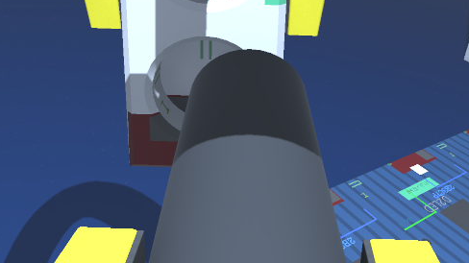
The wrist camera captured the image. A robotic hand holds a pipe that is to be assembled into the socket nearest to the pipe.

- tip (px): (248, 103)
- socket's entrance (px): (205, 93)
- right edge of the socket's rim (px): (259, 101)
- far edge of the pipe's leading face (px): (239, 153)
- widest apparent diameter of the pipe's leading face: 118 px
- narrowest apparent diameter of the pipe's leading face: 104 px
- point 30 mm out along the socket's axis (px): (191, 148)
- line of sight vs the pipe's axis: 29°
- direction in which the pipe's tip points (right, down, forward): [-0.04, -0.33, 0.94]
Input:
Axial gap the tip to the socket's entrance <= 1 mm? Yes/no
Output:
no
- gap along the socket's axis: 12.4 mm
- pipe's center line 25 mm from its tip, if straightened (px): (244, 154)
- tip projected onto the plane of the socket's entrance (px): (249, 84)
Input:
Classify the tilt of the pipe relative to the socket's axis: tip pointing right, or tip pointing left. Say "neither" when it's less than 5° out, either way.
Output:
neither
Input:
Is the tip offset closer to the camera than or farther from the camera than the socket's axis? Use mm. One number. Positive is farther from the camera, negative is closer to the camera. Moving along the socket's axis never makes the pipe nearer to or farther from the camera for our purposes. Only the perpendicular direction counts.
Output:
-5.3
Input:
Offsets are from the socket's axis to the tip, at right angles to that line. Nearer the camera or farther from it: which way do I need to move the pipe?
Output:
Farther from it.
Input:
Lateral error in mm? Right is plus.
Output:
12.7 mm
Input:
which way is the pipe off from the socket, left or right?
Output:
right
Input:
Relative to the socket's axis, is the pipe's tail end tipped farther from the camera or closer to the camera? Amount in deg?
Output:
1° farther
